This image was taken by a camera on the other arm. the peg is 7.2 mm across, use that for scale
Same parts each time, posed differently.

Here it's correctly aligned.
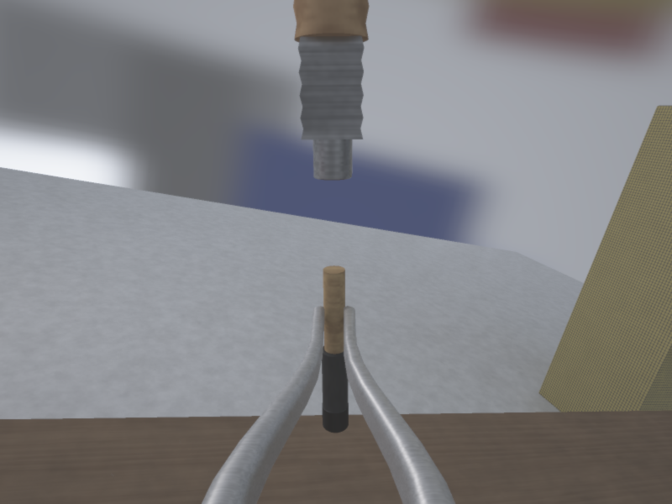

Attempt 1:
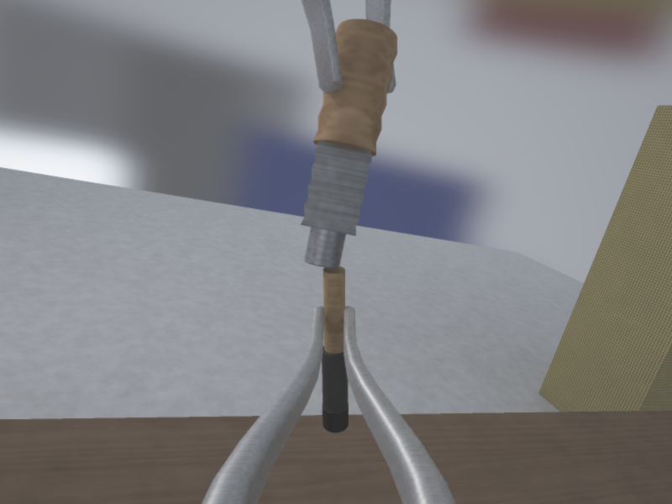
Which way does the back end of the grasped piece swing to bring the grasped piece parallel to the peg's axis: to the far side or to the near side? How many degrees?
13.8° to the near side

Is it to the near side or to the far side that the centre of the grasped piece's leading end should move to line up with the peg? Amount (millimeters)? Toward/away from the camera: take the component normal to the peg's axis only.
0.6 mm to the far side

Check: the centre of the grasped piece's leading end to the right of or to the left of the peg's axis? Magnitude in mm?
3.9 mm left

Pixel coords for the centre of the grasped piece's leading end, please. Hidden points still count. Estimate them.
(321, 264)

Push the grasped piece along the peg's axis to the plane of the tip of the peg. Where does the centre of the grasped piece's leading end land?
(321, 270)

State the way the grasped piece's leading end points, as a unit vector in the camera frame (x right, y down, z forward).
[-0.20, 0.98, 0.07]

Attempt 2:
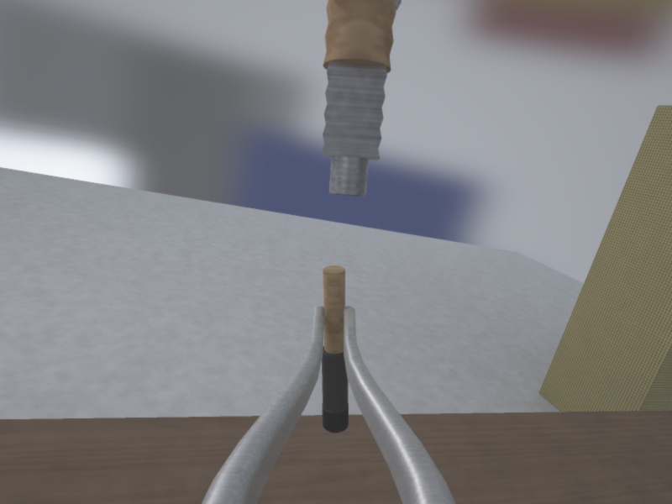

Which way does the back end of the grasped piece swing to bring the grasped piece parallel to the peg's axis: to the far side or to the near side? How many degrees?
8.1° to the near side

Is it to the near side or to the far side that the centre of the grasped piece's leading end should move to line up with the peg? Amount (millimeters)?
3.7 mm to the near side

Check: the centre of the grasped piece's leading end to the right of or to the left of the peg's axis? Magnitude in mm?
4.4 mm right

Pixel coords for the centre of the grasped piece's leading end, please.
(347, 194)

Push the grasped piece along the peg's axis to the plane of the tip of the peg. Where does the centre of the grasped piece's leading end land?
(347, 265)

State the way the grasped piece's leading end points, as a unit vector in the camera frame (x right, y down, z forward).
[-0.07, 0.98, 0.18]

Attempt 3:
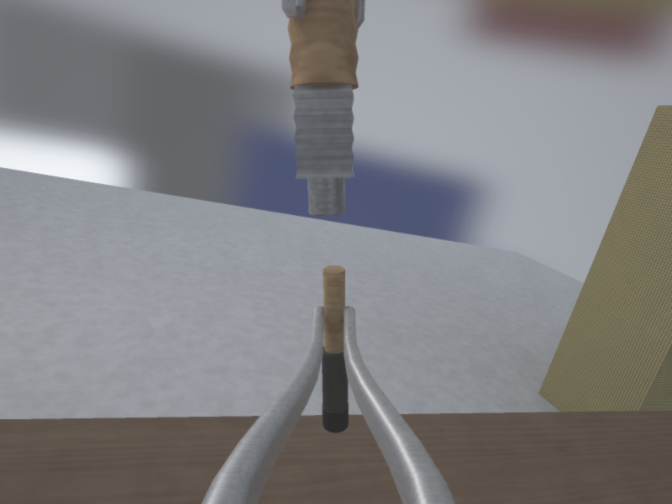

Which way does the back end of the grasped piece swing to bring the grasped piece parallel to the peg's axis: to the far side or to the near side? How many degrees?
5.0° to the near side

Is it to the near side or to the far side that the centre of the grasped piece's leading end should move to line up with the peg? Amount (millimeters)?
3.0 mm to the near side

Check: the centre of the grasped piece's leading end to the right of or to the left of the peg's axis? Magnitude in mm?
1.9 mm left

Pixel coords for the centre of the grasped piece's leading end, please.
(327, 213)

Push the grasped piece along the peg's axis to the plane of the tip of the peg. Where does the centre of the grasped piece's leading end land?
(327, 266)

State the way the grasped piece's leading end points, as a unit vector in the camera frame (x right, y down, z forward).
[0.02, 0.97, 0.23]

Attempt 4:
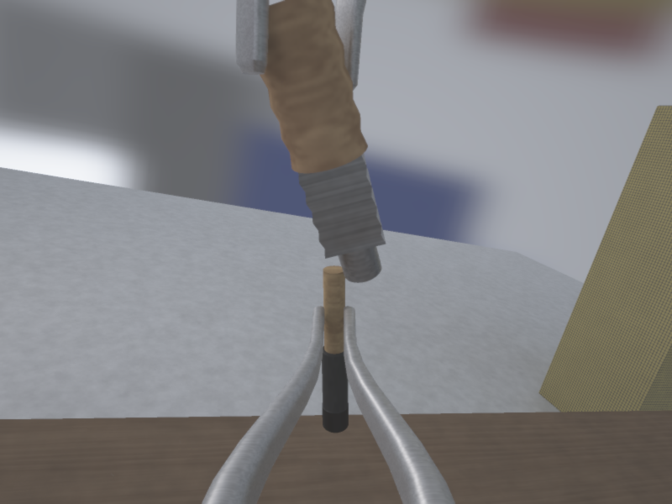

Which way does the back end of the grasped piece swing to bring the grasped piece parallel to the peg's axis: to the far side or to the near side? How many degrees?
14.0° to the far side

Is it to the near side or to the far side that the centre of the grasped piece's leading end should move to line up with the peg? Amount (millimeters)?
8.5 mm to the far side

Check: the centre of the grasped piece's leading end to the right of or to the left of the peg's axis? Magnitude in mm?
9.2 mm right

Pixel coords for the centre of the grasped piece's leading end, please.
(363, 271)

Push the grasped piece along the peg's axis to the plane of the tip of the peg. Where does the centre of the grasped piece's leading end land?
(363, 279)

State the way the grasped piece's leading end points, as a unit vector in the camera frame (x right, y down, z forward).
[0.27, 0.82, 0.51]

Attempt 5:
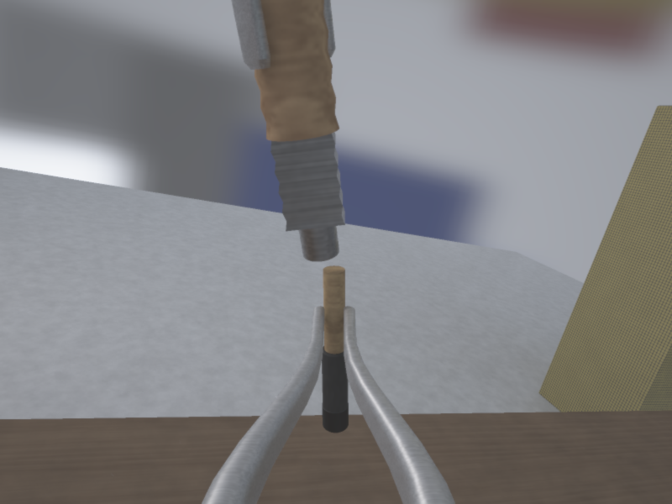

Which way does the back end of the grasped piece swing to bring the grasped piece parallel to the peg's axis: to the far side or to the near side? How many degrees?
7.8° to the far side

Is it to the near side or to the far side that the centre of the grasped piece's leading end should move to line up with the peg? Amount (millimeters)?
2.1 mm to the far side

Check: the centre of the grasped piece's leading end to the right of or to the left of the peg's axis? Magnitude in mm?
3.9 mm left

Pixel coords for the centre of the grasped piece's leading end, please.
(321, 253)

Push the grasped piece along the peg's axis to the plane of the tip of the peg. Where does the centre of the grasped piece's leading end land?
(321, 272)

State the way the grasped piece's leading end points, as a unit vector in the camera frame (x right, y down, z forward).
[0.12, 0.89, 0.44]

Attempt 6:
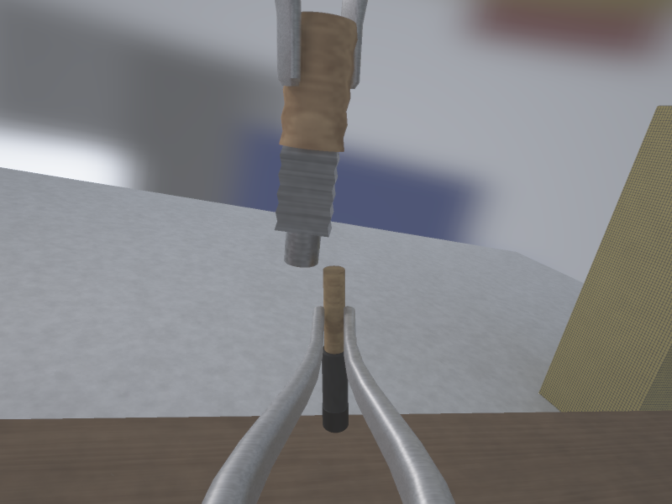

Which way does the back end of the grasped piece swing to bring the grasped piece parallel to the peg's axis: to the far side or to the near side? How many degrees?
1.0° to the near side

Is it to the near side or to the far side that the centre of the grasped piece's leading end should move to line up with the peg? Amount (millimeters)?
5.7 mm to the near side

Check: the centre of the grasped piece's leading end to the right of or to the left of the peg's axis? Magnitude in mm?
10.8 mm left

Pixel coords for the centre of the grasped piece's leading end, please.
(301, 262)

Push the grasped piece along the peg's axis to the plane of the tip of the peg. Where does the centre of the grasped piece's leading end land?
(301, 264)

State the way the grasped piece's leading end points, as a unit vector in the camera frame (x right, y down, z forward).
[-0.11, 0.95, 0.29]

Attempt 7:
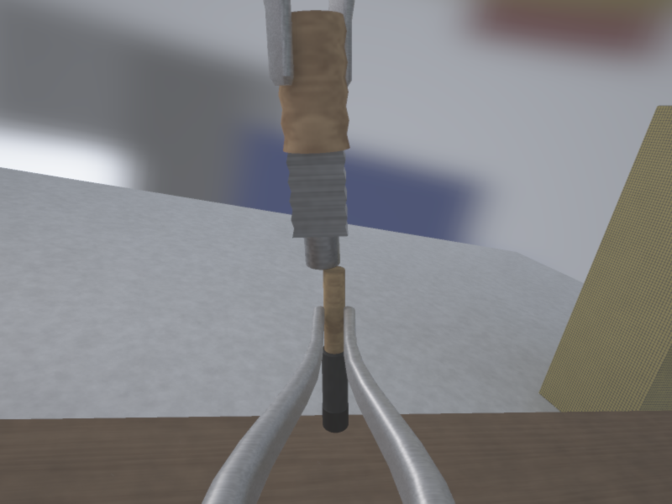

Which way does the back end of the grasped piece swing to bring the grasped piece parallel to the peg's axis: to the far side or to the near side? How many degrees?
2.2° to the far side

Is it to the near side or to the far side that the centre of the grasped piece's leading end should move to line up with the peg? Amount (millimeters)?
4.7 mm to the near side

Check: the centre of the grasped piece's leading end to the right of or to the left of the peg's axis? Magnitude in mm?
3.6 mm left

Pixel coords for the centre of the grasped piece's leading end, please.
(323, 263)

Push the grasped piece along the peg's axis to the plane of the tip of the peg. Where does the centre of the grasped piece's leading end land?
(323, 264)

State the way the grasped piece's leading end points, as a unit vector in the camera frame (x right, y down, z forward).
[0.04, 0.93, 0.35]
